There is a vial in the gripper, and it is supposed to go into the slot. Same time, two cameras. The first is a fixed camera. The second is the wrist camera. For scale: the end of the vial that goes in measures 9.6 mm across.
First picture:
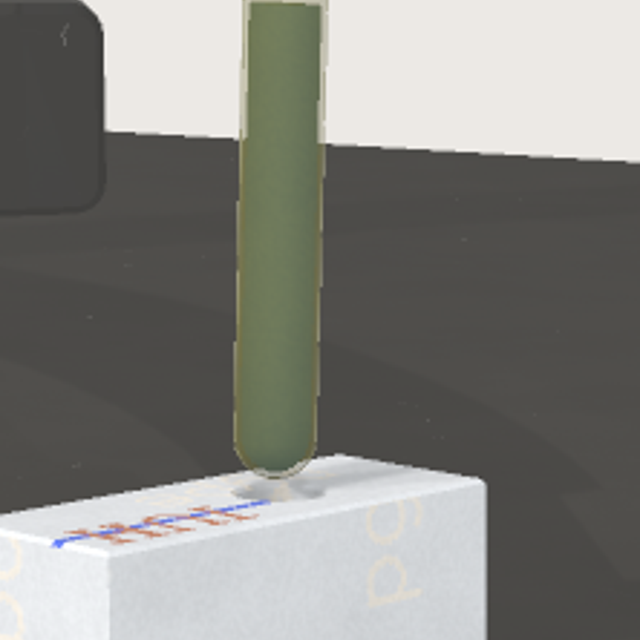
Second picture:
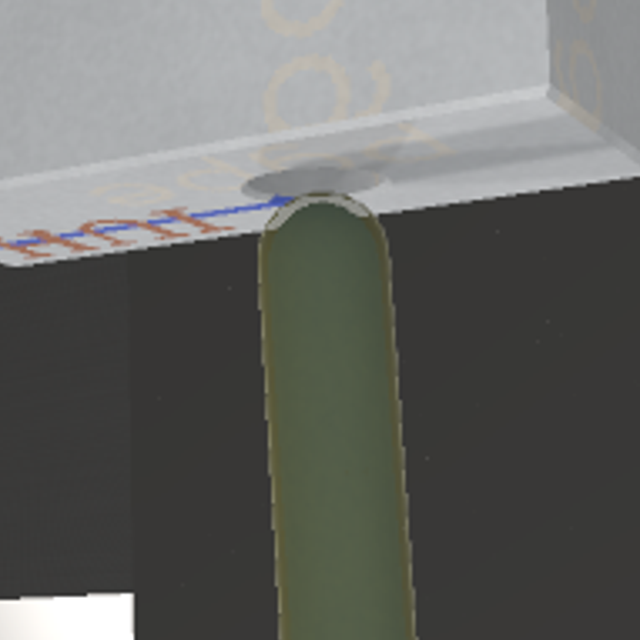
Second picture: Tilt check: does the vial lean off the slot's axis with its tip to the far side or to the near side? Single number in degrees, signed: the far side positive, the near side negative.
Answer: -0.6
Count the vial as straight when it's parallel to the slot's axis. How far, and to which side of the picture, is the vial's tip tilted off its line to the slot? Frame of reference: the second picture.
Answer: 2.0° to the left
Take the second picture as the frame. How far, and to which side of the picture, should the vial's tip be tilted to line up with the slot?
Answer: 2.0° to the right
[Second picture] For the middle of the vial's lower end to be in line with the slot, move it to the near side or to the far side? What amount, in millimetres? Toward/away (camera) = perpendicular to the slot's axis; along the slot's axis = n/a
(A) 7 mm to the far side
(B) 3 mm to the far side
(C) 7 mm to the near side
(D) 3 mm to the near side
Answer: B
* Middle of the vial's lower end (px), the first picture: [274, 477]
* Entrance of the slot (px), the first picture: [280, 492]
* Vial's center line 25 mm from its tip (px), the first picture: [279, 266]
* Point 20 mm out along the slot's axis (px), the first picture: [278, 322]
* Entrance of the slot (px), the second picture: [316, 187]
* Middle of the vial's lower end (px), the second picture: [319, 194]
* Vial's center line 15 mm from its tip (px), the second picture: [332, 396]
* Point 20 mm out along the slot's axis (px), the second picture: [324, 451]
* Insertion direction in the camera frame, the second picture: [-0.02, -0.99, 0.14]
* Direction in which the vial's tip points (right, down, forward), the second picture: [-0.06, -0.99, 0.14]
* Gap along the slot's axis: 1 mm
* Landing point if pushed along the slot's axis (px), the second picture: [318, 177]
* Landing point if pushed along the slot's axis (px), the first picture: [274, 488]
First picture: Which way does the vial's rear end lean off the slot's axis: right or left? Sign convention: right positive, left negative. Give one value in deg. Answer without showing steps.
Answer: 2.1
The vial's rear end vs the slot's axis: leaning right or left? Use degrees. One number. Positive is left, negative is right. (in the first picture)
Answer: -2.1
